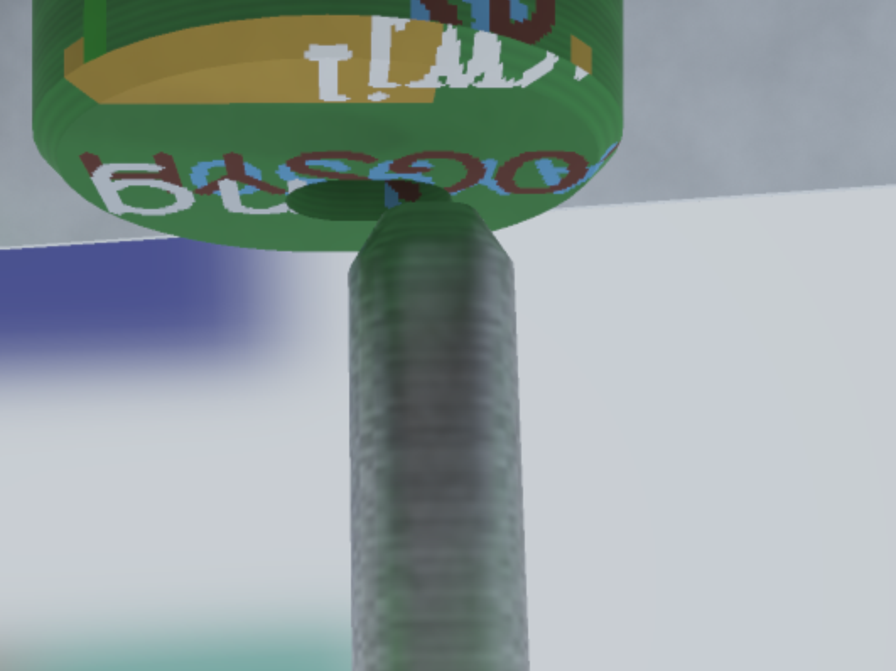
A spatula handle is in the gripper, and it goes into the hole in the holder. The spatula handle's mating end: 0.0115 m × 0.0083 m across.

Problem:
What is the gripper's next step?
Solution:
Tilt the spatula handle's back end 10 degrees farther from the camera, pivoting on its leading end. Shift the spatula handle 4.6 mm left and 11.8 mm farther from the camera. Then guide it straight in.
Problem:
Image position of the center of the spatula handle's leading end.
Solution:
(429, 219)
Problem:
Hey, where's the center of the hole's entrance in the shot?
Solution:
(368, 201)
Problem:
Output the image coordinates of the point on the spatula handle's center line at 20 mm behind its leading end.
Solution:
(436, 495)
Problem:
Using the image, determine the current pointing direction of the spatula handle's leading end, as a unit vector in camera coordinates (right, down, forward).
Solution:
[0.00, -0.98, 0.20]
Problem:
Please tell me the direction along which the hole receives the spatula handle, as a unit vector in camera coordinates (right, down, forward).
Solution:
[0.00, -1.00, 0.02]
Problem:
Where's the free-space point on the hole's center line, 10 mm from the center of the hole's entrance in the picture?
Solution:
(368, 325)
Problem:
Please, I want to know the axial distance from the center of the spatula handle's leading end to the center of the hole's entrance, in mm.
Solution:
5.3
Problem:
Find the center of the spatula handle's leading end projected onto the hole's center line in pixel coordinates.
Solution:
(368, 266)
